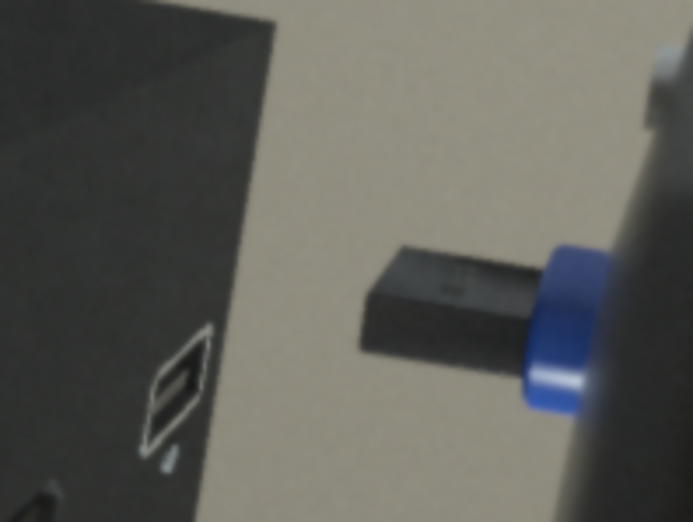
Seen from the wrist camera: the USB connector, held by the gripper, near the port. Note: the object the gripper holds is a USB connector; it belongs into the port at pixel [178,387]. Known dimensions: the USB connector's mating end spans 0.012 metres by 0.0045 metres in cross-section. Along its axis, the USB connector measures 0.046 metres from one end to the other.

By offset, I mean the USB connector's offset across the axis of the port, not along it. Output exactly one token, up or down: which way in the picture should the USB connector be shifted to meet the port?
down
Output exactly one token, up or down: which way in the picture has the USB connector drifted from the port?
up
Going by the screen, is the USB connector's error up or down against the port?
The error is up on the screen.
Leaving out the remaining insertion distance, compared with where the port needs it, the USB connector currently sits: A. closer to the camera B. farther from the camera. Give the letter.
A
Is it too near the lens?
Yes
